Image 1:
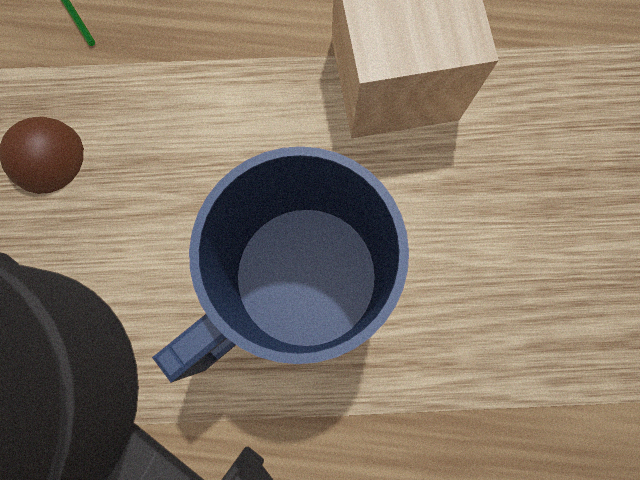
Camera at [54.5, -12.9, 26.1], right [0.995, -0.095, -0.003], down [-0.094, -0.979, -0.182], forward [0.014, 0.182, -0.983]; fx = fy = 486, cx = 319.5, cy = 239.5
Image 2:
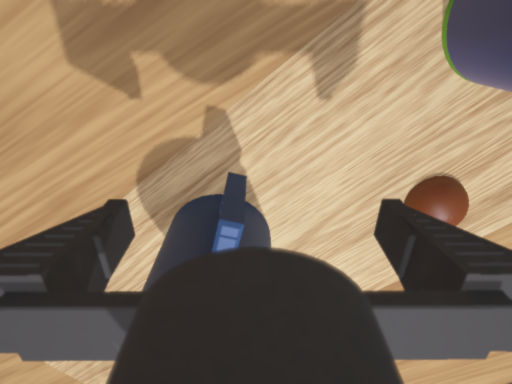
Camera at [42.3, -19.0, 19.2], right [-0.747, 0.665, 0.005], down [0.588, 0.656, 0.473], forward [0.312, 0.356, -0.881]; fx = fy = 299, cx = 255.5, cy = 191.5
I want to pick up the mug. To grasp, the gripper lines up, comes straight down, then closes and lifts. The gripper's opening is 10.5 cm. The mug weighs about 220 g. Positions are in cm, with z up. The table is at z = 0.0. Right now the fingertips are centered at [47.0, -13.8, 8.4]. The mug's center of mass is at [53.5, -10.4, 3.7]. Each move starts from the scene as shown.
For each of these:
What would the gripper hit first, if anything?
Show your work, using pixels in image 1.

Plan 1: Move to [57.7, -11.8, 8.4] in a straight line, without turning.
Path of the gripper's tip: [112, 374] to [407, 289]
Height above the table: 8.4 cm to 8.4 cm
After 6.9 cm, a finger hits the mug at [198, 214].
Answer: The mug

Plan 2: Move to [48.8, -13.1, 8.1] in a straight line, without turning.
Path of the gripper's tip: [112, 374] to [164, 350]
Height above the table: 8.4 cm to 8.1 cm
Nothing is in the way.
Answer: Nothing
